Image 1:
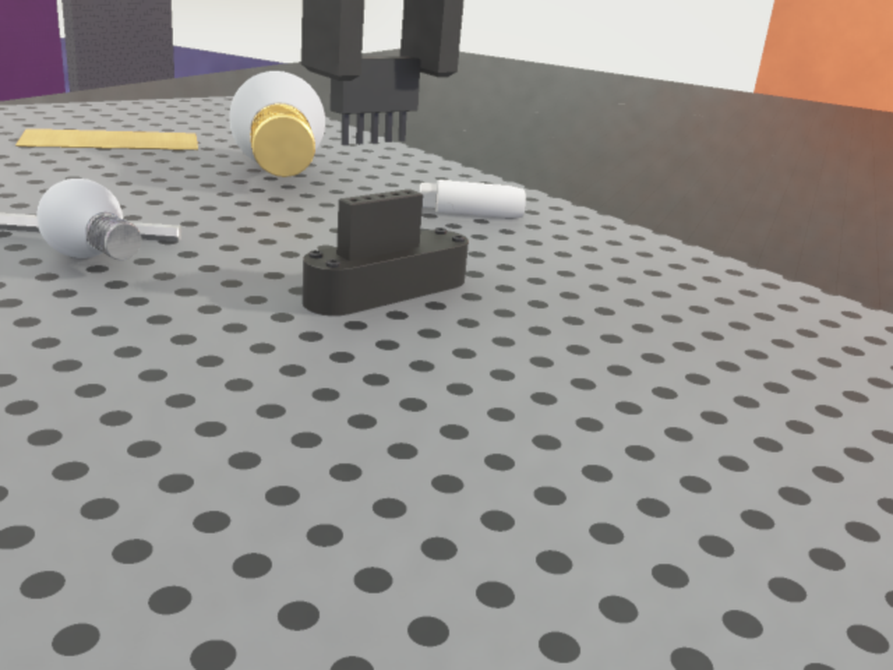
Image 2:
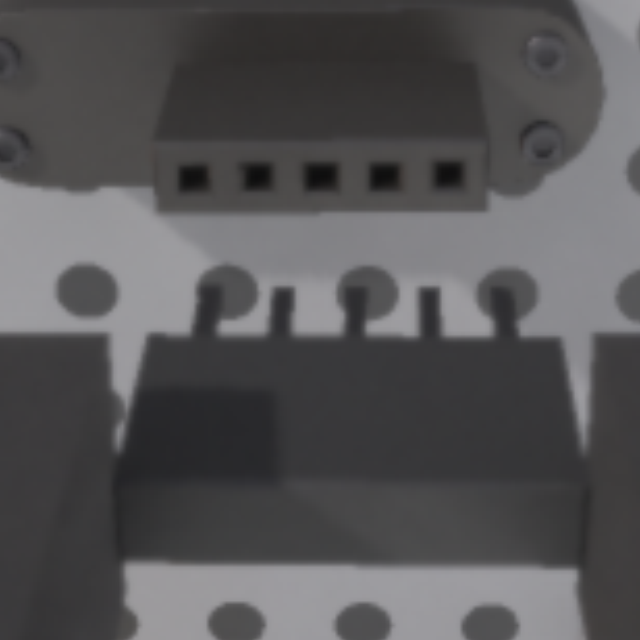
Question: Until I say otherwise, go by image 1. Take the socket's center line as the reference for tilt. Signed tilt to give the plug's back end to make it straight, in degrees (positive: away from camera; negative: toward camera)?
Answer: -2°
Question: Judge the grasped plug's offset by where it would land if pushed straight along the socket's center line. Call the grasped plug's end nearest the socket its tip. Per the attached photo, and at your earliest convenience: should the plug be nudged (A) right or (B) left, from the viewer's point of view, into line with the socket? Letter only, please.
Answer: A
